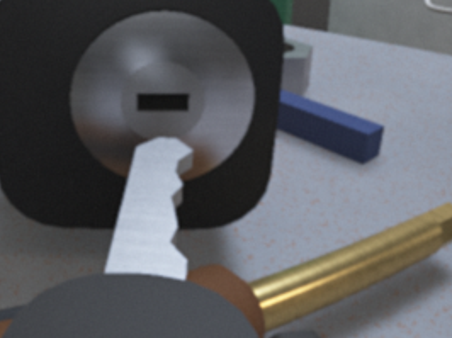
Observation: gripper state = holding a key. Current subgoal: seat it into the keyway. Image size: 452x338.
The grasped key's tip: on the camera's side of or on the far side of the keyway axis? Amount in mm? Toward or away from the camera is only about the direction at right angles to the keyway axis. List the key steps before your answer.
Tip at (167, 146), keyway at (162, 102)
Gap along the axis ≈ 14.1 mm
Pushed straight in, it lands at (162, 110)
Its miss has a component of 7.9 px away from the camera
Scale that way ≈ 5.54 px/mm
Offset = 7.9 / 5.54 = 1.4 mm
Final answer: 1.4 mm to the far side
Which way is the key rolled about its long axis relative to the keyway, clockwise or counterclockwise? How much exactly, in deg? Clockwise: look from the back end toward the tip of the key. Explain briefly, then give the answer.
Across its tip, its midline runs from (158, 145) to (175, 146)
Matched to the keyway, that would run from (158, 145) to (175, 146)
So it's rolled about 0°
Final answer: 0°
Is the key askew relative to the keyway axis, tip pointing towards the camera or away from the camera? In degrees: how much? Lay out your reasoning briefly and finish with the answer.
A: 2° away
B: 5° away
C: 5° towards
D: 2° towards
Tip at (167, 146)
30 mm back along its center line: (142, 296)
If it were straight, that would be at (182, 275)
The difference has a component of 18.4 px away from the camera
At about 7.58 px/mm, that's 18.4 / 7.58 = 2.4 mm
Its back end leans asin(2.4 / 30) = 5° that way, so its tip points towards the camera
Final answer: C
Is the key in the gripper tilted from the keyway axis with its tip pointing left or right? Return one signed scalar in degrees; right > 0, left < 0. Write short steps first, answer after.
Tip at (167, 146)
30 mm back along its center line: (142, 296)
If it were straight, that would be at (182, 275)
The difference has a component of 42.5 px left
At about 10.09 px/mm, that's 42.5 / 10.09 = 4.2 mm
Its back end leans asin(4.2 / 30) = 8° that way, so its tip points right
Final answer: 8
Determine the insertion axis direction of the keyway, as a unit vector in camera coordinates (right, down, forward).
[0.01, -0.30, 0.95]
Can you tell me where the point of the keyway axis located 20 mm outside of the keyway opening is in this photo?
(169, 155)
